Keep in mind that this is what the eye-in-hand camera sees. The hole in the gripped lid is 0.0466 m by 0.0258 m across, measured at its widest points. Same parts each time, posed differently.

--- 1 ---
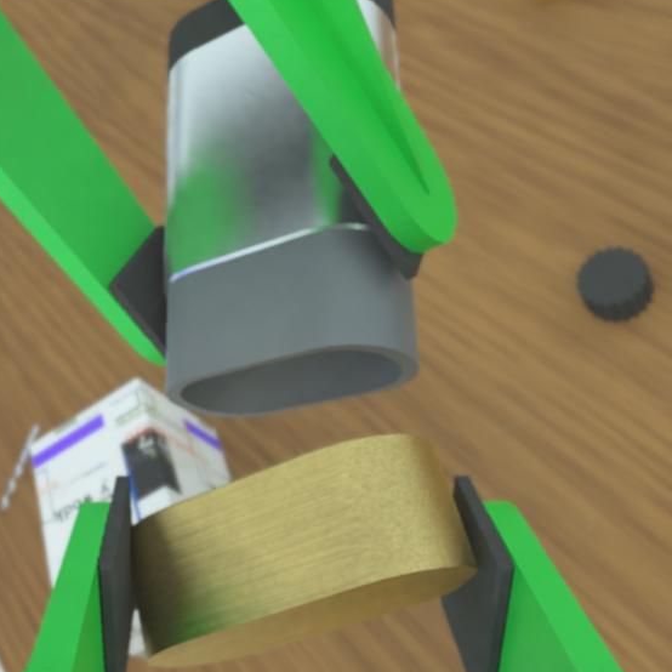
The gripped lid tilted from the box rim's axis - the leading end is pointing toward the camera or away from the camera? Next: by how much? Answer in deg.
away, 5°

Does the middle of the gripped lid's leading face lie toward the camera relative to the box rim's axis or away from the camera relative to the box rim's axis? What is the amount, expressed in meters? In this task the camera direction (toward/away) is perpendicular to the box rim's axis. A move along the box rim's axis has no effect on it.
toward, 0.0115 m

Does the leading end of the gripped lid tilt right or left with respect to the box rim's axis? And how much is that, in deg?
left, 13°
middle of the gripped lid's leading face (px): (276, 497)
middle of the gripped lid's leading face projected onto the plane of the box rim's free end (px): (273, 362)
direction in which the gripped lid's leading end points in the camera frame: [-0.22, -0.87, 0.44]

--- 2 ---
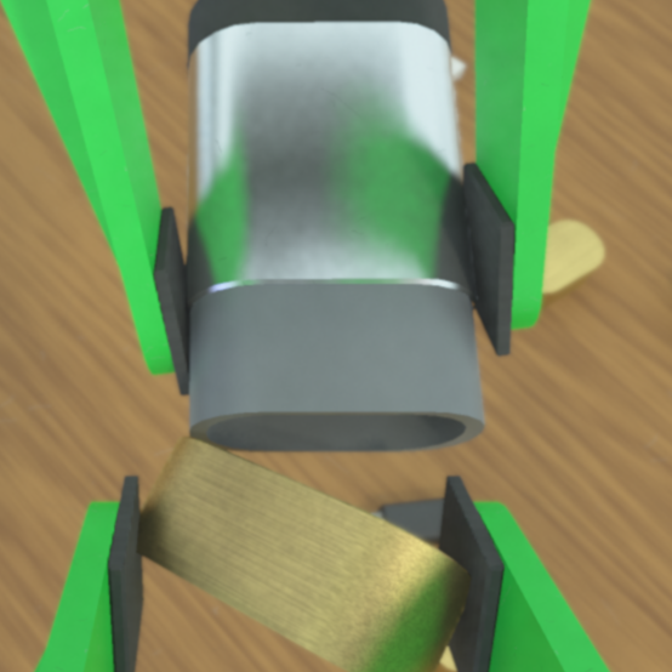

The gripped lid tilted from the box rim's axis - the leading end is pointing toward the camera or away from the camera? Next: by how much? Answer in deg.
toward, 2°

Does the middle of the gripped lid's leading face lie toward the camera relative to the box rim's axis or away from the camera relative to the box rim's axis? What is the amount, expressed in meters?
toward, 0.0024 m

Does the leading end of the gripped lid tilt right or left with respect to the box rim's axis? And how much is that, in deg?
right, 29°
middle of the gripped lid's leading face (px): (318, 506)
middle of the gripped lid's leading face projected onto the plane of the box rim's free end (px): (315, 430)
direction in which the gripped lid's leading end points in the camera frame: [0.47, -0.86, 0.21]

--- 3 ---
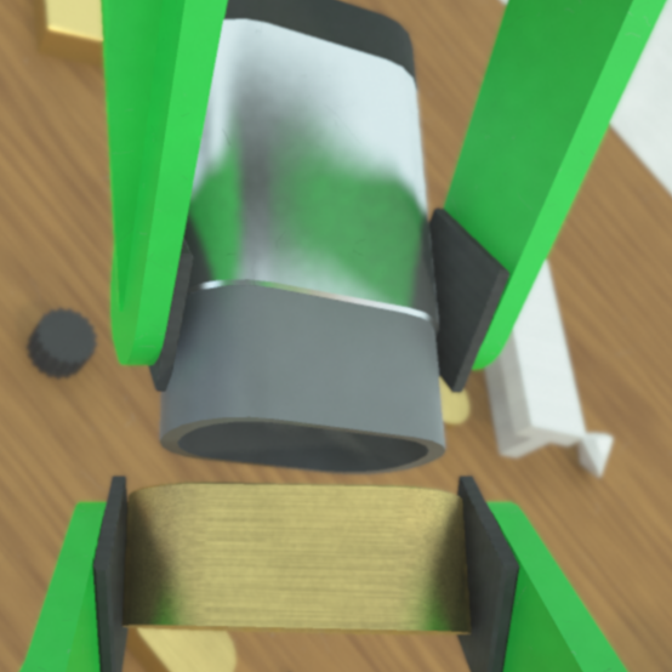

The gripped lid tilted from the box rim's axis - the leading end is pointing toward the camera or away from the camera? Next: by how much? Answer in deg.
toward, 3°

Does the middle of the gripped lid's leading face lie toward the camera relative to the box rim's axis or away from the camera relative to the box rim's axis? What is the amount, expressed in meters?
toward, 0.0008 m

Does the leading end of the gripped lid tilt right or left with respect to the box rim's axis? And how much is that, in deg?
right, 1°
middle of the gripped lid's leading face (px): (292, 500)
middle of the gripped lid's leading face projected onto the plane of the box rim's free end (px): (290, 448)
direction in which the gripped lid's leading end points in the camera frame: [0.02, -0.95, 0.31]

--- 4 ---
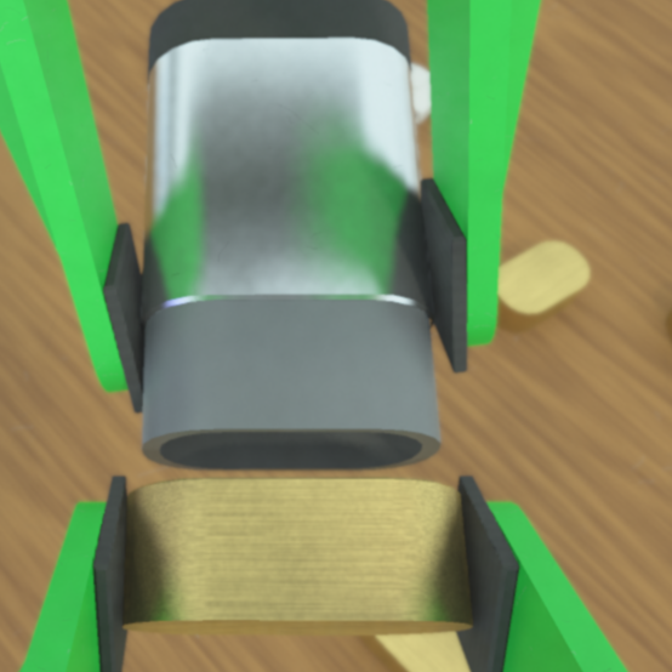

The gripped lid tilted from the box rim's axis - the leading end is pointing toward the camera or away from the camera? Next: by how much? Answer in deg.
0°

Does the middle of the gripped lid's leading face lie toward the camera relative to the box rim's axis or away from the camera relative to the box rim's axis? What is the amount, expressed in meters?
0.0000 m

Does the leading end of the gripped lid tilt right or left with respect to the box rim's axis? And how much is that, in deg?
0°
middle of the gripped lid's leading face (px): (291, 499)
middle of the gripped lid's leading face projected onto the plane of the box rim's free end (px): (289, 451)
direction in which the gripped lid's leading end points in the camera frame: [0.00, -0.93, 0.36]
